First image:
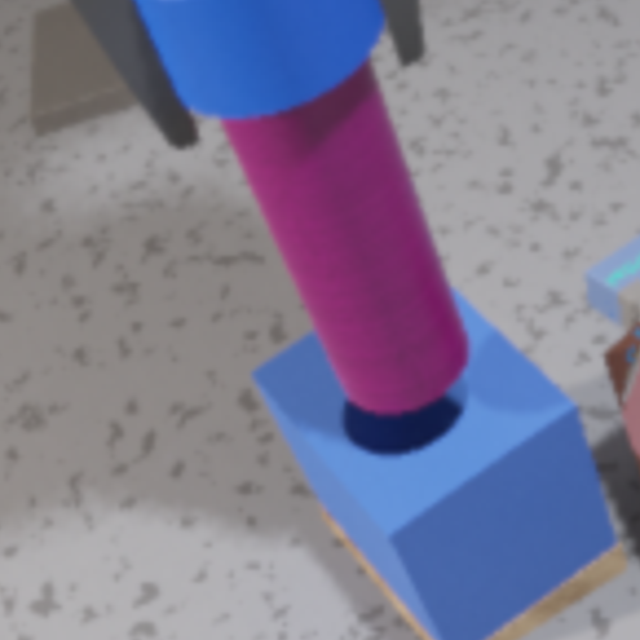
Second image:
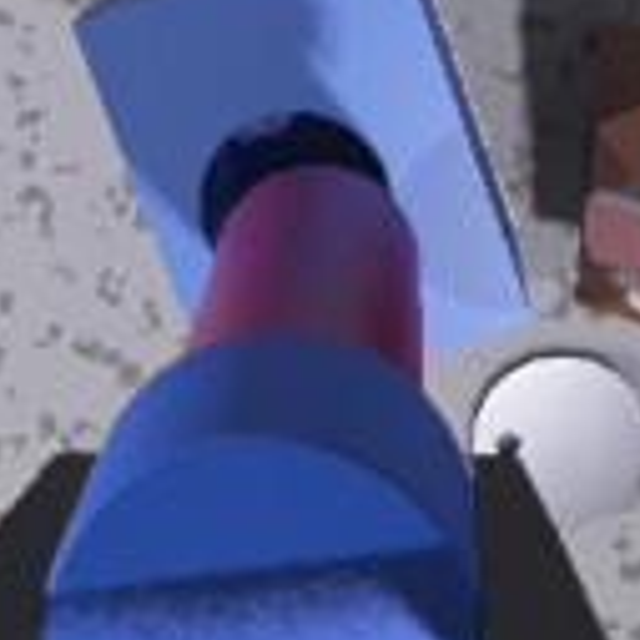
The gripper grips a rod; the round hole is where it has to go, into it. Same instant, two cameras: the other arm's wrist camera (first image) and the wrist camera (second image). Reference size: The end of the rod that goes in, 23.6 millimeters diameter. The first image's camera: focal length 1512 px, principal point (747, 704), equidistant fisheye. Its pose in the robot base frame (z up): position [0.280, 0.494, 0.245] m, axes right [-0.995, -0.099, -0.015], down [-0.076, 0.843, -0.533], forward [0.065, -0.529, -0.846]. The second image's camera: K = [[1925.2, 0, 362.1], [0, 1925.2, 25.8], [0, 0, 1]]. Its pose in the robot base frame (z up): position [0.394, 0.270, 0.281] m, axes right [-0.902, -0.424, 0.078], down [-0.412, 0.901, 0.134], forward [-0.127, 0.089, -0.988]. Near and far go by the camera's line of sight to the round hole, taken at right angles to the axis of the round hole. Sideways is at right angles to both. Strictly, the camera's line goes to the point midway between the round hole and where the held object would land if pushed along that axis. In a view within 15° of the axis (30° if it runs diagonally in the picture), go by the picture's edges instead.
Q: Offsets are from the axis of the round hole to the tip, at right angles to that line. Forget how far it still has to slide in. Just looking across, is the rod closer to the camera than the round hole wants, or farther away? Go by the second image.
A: farther away
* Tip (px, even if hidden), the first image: (408, 367)
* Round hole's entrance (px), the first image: (404, 404)
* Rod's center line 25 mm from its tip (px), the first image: (367, 268)
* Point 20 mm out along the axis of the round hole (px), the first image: (372, 331)
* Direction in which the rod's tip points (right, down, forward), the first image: [0.10, 0.47, 0.88]
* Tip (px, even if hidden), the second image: (319, 260)
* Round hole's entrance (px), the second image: (295, 206)
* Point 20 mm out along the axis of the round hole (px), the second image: (285, 253)
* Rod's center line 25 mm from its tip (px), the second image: (309, 329)
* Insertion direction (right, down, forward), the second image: [0.02, -0.17, 0.99]
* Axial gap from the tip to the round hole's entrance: 12 mm
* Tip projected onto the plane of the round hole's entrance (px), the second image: (323, 232)
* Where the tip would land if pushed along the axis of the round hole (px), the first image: (425, 410)
